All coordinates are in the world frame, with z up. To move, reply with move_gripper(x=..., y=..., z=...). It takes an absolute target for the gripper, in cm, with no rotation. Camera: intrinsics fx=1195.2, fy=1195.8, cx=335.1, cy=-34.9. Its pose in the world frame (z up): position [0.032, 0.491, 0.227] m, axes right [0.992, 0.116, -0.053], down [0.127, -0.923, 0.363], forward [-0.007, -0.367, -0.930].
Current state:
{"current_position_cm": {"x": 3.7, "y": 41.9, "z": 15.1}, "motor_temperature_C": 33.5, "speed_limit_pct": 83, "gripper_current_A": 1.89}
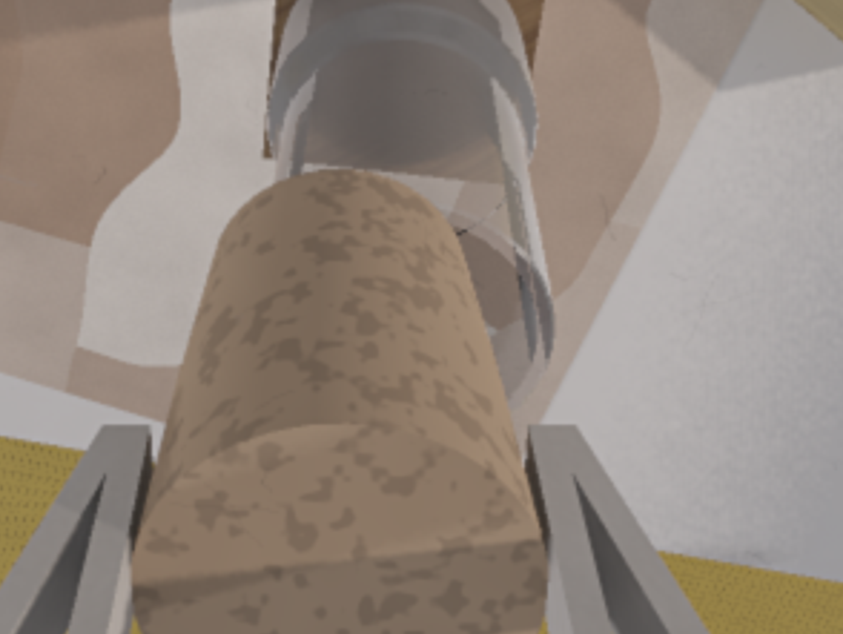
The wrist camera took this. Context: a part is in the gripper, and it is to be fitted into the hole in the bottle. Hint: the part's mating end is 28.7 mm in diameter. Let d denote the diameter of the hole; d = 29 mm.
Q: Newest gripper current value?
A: 1.89 A
